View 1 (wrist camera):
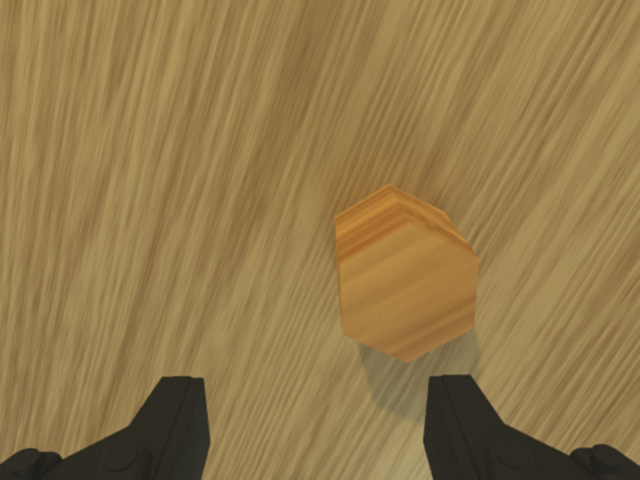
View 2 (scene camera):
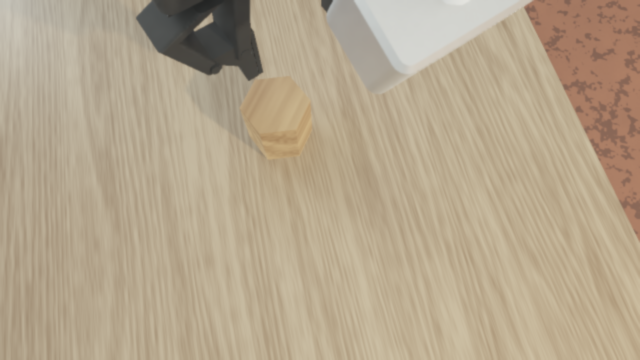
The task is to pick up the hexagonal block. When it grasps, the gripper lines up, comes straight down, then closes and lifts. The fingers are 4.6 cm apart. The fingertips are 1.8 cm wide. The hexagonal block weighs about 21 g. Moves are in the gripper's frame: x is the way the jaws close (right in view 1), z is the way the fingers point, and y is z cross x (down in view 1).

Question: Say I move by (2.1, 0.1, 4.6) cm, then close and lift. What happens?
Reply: It's held firmly, and lifts cleanly.

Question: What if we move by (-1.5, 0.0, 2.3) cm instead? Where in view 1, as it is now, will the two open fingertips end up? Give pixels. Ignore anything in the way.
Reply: (166, 350) and (346, 349)

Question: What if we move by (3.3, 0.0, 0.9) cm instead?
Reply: (358, 382) and (559, 381)

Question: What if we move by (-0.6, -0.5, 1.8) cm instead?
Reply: (194, 344) and (385, 343)

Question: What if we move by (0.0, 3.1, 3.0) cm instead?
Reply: (237, 424) and (395, 423)

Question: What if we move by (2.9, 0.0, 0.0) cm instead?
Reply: (345, 409) and (561, 408)

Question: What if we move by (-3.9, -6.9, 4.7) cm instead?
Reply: (65, 54) and (251, 54)

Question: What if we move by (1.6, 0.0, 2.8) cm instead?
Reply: (291, 336) and (464, 335)

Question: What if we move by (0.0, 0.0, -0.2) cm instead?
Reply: (206, 415) and (426, 414)
